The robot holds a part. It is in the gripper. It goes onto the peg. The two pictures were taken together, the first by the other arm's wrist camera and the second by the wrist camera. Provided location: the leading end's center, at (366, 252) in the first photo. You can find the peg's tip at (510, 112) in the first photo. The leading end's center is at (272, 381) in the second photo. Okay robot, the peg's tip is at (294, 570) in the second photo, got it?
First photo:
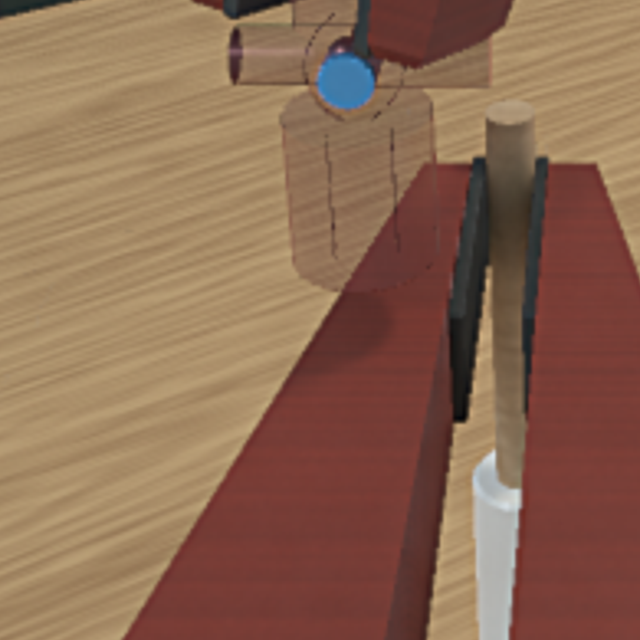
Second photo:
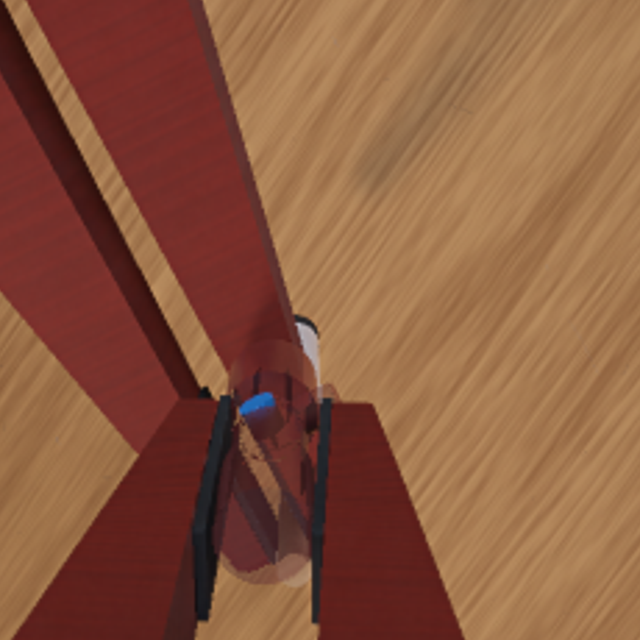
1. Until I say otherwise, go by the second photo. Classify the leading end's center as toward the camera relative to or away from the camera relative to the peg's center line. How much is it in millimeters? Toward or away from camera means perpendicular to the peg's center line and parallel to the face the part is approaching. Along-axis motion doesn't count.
toward, 35 mm

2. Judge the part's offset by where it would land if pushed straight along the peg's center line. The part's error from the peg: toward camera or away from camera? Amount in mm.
Toward camera, 35 mm.
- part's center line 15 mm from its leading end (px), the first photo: (358, 118)
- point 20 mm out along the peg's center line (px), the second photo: (294, 634)
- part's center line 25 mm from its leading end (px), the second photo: (269, 440)
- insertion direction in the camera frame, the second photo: [-0.03, -0.16, 0.99]
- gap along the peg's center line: 2 mm
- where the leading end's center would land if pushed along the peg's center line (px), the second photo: (272, 377)
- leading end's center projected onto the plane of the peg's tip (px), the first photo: (367, 267)

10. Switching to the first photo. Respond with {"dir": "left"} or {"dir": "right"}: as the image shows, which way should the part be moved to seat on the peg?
{"dir": "right"}

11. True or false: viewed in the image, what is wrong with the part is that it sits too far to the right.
False
